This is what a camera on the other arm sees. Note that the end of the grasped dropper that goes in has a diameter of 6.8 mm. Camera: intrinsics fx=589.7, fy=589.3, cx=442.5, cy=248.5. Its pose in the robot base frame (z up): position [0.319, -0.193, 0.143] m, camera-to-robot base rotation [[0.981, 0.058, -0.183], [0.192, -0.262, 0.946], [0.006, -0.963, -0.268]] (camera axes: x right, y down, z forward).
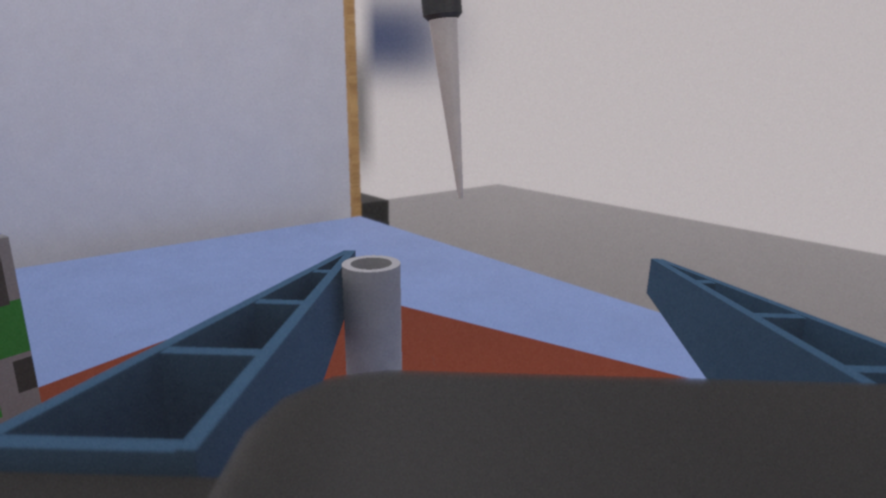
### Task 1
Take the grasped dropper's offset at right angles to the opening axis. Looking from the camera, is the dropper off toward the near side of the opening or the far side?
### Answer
Far side
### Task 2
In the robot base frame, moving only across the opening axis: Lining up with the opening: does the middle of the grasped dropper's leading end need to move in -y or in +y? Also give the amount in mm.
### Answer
39.0 mm -y
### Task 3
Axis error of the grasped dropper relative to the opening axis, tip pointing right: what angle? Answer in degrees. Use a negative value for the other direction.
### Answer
6.4
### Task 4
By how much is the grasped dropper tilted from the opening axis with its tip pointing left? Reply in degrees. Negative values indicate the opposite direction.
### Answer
-6.4
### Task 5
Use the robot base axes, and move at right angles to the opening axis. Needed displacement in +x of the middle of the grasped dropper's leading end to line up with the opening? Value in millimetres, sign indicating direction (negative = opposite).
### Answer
-11.5
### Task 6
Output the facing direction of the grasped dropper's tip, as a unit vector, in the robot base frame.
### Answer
[0.11, 0.02, -0.99]
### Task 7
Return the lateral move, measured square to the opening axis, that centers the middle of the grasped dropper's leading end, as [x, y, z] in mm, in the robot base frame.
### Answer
[-11.5, -39.0, 0.0]
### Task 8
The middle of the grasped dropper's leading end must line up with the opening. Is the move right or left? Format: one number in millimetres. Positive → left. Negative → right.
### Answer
20.0
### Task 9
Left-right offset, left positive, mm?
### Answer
-20.0 mm
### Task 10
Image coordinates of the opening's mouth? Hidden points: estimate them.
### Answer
[371, 263]
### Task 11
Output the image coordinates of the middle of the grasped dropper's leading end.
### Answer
[460, 198]
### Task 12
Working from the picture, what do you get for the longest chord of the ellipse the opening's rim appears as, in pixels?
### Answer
42
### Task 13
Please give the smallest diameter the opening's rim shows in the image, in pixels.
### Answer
12
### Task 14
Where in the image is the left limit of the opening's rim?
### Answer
[350, 263]
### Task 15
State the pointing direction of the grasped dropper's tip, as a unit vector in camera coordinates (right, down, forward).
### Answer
[0.11, 0.96, 0.27]
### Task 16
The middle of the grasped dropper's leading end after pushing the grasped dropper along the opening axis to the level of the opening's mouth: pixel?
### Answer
[460, 222]
